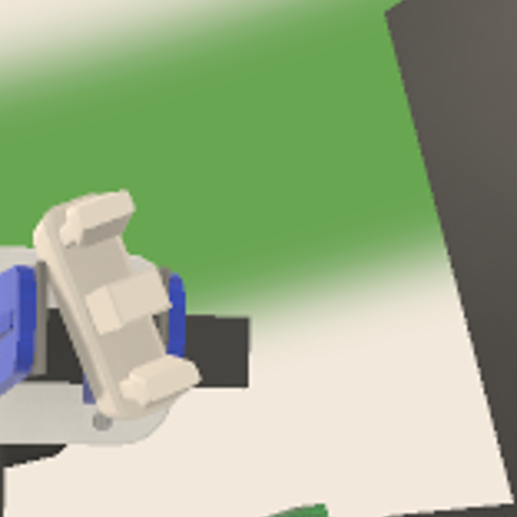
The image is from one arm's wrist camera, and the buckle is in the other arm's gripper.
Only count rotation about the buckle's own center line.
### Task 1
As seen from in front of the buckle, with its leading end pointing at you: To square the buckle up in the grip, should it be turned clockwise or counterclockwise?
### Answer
Clockwise
